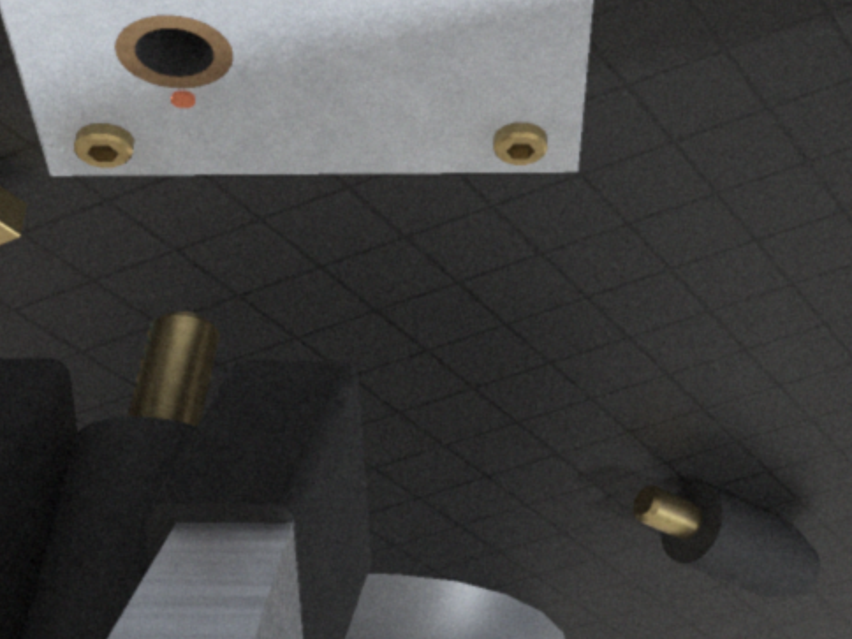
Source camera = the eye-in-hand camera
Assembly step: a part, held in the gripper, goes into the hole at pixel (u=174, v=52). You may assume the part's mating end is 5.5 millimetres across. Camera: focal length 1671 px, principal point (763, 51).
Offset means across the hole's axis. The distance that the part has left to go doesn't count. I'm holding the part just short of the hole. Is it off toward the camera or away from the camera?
It's off away from the camera.
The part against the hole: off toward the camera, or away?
away
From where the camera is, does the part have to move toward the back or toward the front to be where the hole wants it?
front
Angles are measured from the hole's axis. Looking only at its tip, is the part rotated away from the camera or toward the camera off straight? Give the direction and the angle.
Toward the camera, 5.0°
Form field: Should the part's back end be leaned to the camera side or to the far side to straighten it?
The back end should be leaned 5.0° to the camera side.
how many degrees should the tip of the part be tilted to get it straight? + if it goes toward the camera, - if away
-5.0°
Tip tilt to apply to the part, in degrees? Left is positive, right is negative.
+4.9°
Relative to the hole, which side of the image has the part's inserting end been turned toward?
Right
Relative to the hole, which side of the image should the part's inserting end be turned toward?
Left
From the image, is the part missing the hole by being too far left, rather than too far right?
No
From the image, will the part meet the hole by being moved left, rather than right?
Yes
